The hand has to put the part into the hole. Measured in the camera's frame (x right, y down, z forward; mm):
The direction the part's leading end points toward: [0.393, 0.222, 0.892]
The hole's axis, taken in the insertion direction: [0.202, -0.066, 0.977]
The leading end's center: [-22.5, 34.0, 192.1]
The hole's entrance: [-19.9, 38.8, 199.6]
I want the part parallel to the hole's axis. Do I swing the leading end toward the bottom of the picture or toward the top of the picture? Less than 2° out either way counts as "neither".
Up
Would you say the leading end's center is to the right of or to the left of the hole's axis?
Left
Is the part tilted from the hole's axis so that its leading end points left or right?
Right
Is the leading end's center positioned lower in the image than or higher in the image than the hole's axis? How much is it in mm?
Higher, 5.3 mm
